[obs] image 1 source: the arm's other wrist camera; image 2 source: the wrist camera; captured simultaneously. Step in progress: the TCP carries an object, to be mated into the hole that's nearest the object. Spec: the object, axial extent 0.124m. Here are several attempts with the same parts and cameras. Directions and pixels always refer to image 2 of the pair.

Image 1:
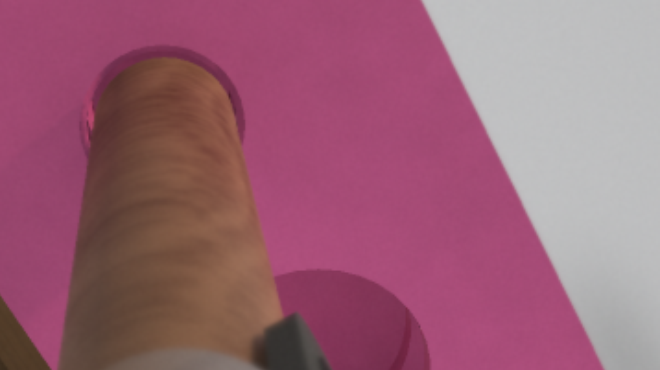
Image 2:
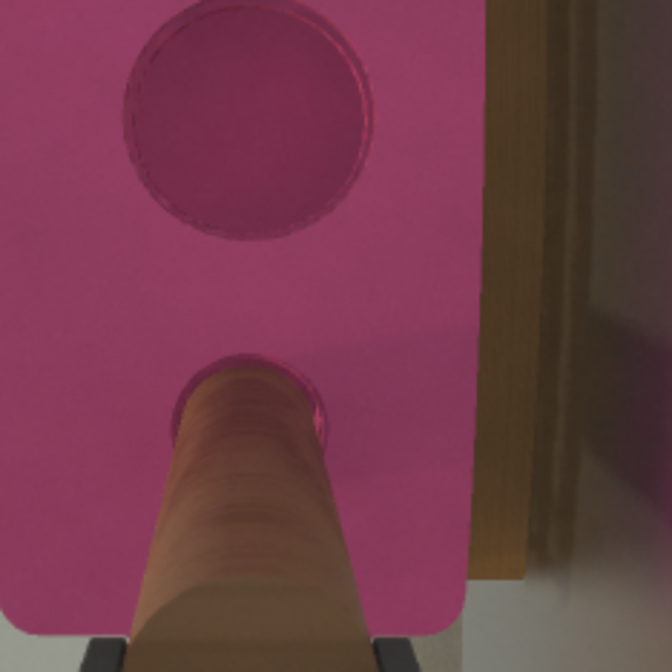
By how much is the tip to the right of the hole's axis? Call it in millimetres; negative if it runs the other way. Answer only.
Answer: -0.4
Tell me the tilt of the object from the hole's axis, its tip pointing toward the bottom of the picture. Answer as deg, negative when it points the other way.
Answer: 0.1
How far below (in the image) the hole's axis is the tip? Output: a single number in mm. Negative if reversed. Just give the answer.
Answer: 0.0
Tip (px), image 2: [247, 431]
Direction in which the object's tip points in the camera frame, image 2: [0.00, -0.29, 0.96]

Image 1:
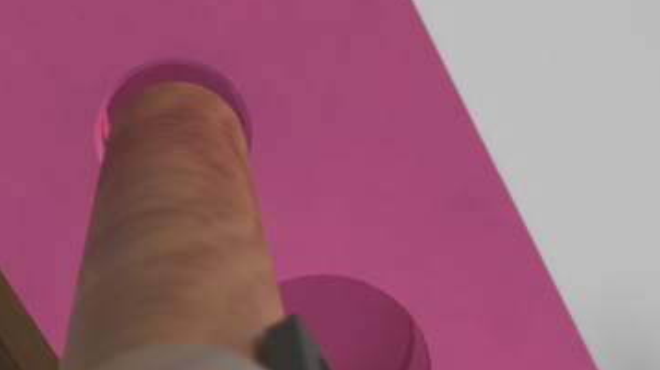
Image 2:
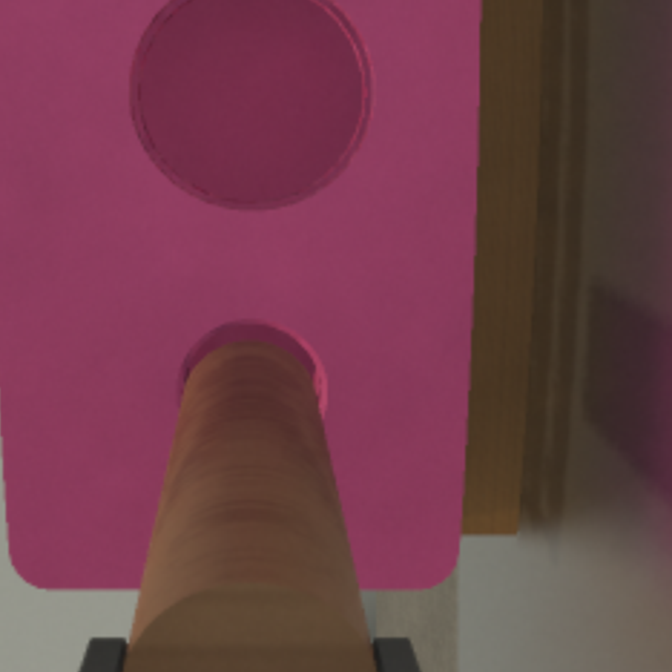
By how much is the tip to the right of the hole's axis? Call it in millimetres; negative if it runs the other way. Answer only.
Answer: -0.4
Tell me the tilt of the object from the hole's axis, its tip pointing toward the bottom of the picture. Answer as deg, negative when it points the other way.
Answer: 0.0
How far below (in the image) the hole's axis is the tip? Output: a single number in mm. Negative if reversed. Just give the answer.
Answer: -0.2
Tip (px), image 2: [249, 406]
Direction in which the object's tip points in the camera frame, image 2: [0.00, -0.33, 0.94]

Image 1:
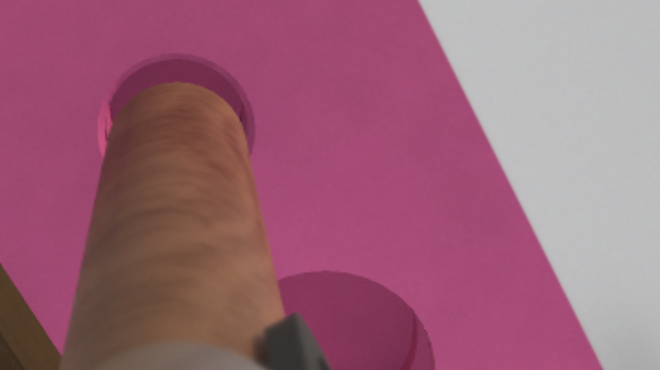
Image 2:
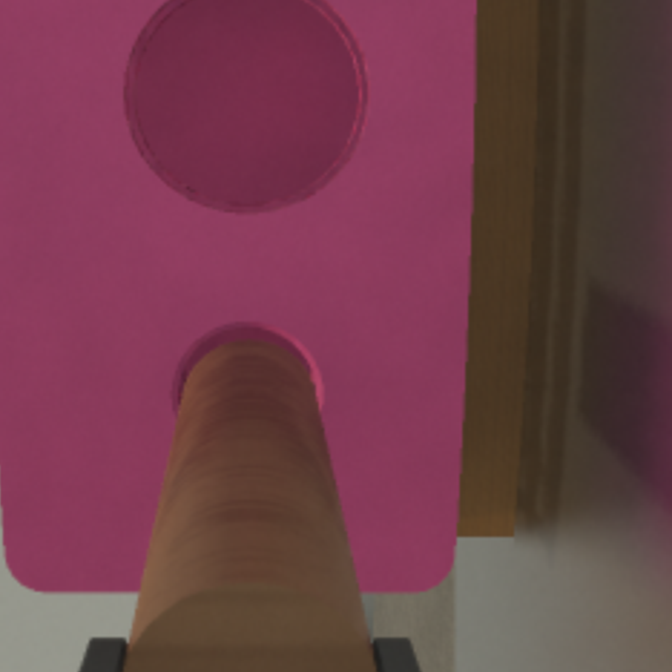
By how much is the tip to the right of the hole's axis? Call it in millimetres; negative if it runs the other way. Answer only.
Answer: 0.4
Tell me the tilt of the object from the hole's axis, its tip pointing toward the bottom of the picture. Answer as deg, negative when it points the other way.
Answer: 0.0
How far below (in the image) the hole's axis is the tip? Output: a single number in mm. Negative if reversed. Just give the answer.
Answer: -0.9
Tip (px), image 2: [249, 405]
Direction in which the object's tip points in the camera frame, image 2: [0.00, -0.34, 0.94]

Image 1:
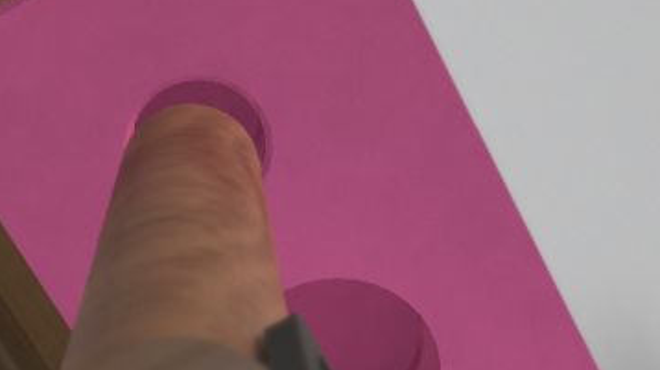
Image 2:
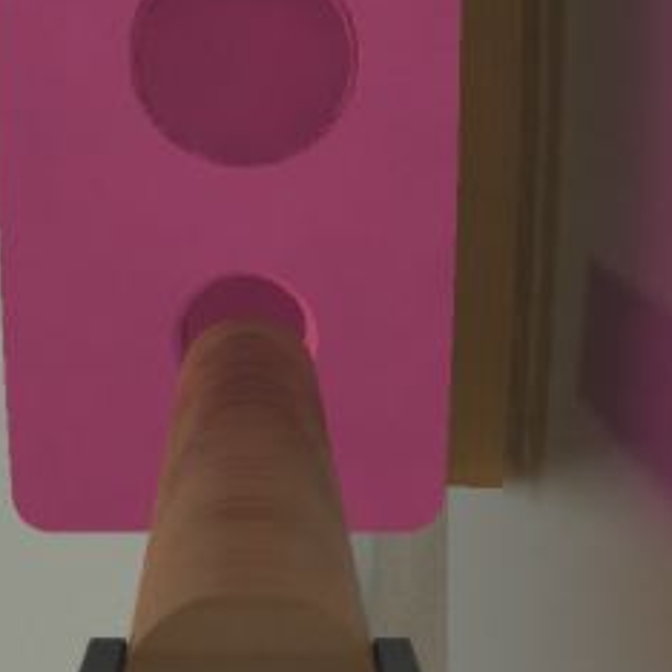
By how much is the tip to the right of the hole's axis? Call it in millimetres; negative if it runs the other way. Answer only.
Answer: 0.8
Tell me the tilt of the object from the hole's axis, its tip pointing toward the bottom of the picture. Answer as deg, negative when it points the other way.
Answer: -2.6
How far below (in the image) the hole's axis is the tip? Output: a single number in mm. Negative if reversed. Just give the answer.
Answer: 2.8
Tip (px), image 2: [248, 381]
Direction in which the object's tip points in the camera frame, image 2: [0.00, -0.38, 0.93]

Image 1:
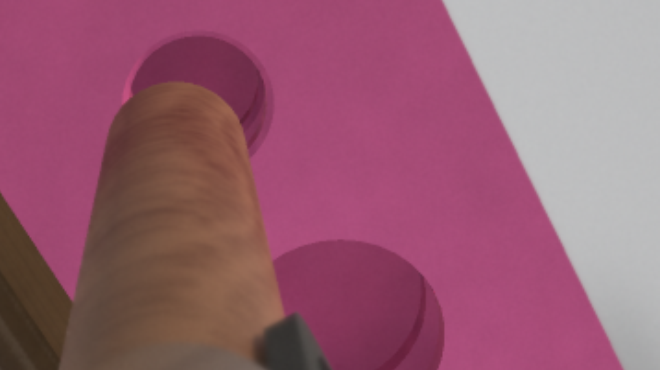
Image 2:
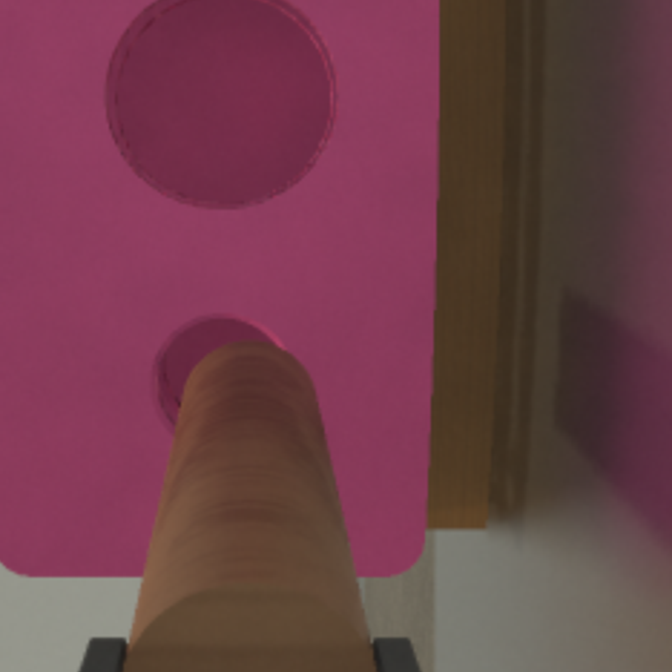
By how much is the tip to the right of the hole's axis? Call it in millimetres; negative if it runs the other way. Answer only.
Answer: 5.9
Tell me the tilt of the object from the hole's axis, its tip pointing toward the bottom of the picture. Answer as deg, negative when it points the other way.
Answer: -1.5
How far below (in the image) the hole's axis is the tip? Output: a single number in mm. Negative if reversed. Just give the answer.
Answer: -0.3
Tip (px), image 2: [249, 406]
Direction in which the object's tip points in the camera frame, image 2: [0.00, -0.33, 0.94]
